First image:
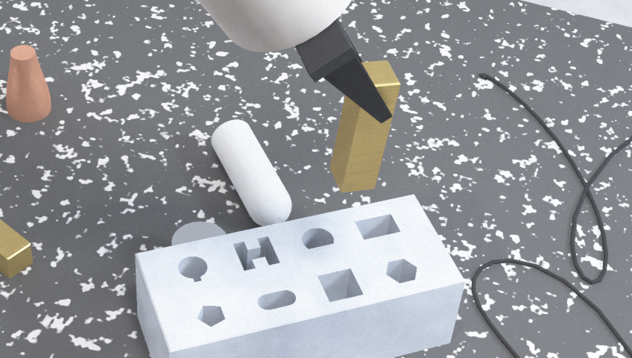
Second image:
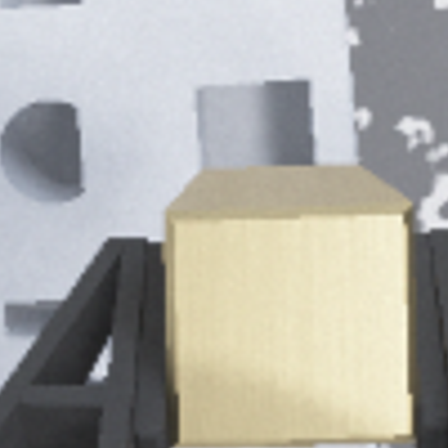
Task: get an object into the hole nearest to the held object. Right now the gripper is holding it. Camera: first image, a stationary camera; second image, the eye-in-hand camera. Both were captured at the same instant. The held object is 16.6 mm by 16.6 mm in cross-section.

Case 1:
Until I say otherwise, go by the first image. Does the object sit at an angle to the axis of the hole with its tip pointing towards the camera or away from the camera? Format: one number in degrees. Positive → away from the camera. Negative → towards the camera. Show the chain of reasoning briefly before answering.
Tip at (351,179)
50 mm back along its center line: (370,97)
If it were straight, that would be at (362,97)
The difference has a component of 1.3 px away from the camera
At about 1.47 px/mm, that's 1.3 / 1.47 = 0.9 mm
Its back end leans asin(0.9 / 50) = 1° that way, so its tip points towards the camera
Final answer: -1
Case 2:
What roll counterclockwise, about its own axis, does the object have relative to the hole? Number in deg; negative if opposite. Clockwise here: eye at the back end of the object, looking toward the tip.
-3
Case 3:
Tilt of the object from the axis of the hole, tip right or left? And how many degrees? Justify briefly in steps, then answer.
Tip at (351,179)
50 mm back along its center line: (370,97)
If it were straight, that would be at (362,97)
The difference has a component of 7.9 px right
At about 2.29 px/mm, that's 7.9 / 2.29 = 3.4 mm
Its back end leans asin(3.4 / 50) = 4° that way, so its tip points left
Final answer: Left, 4°
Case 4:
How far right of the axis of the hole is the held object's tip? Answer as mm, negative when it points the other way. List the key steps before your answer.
Tip at (351,179), hole at (340,285)
Gap along the axis ≈ 80.2 mm
Pushed straight in, it lands at (336,291)
Its miss has a component of 2.9 px left
Scale that way ≈ 1.95 px/mm
Offset = 2.9 / 1.95 = 1.5 mm
Final answer: -1.5
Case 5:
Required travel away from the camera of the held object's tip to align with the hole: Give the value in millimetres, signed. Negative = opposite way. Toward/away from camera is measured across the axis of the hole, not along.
4.9
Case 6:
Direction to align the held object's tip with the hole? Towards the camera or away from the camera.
Away
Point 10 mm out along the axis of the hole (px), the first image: (342,272)
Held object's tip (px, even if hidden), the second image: (281,241)
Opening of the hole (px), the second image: (256,139)
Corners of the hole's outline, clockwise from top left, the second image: (194,86), (310,78), (318,192), (202,200)
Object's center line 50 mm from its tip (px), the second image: (288,303)
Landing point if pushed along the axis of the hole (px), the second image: (281,159)
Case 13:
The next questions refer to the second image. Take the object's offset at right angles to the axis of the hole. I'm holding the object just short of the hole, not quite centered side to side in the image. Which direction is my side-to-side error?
Rightward.
